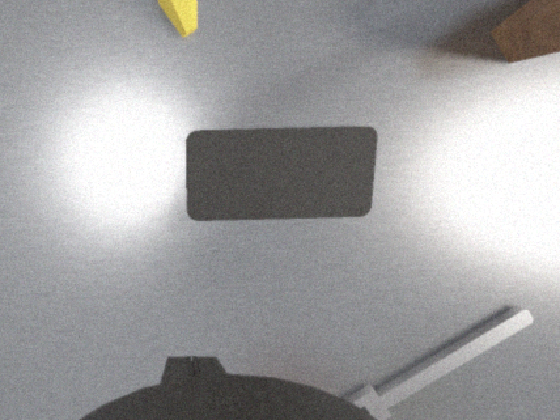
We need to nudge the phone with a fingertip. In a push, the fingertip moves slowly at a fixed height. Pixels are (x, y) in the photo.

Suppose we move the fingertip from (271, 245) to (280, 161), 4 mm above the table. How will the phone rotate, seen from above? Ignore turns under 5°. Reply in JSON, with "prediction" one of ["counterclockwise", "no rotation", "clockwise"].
{"prediction": "no rotation"}
